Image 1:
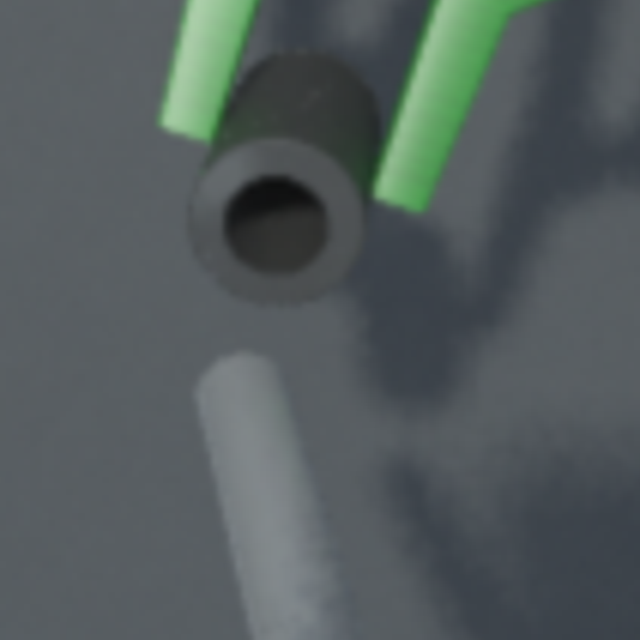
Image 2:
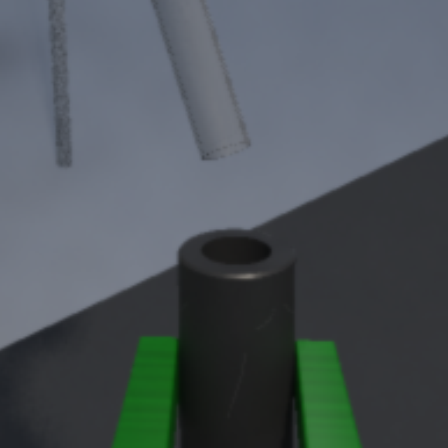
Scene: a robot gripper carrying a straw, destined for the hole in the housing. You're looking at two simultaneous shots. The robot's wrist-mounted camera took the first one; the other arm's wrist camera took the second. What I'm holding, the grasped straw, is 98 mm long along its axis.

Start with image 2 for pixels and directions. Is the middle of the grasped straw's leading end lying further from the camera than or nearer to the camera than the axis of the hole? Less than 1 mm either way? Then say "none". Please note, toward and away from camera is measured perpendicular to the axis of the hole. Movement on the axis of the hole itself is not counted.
Further

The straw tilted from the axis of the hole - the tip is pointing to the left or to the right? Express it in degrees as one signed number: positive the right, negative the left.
17

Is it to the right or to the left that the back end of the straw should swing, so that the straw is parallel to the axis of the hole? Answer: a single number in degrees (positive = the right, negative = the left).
17

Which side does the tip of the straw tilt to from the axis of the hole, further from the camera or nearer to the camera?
Nearer

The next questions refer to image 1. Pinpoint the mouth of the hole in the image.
[275, 225]

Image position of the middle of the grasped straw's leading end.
[242, 391]

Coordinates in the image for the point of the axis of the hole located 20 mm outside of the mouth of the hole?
[253, 308]

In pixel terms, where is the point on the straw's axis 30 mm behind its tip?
[299, 604]

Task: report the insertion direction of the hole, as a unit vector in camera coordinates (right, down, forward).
[0.07, -0.43, 0.90]

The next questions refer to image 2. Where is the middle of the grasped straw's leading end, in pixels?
[225, 151]

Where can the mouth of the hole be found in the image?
[236, 249]

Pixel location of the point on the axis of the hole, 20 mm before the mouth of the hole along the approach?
[236, 118]

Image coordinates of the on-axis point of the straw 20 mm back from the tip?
[189, 36]

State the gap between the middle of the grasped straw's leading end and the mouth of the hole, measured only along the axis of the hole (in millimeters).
12 mm

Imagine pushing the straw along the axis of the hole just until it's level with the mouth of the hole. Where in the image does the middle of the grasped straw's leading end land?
[226, 219]

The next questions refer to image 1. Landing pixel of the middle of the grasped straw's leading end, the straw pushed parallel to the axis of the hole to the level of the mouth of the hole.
[255, 340]
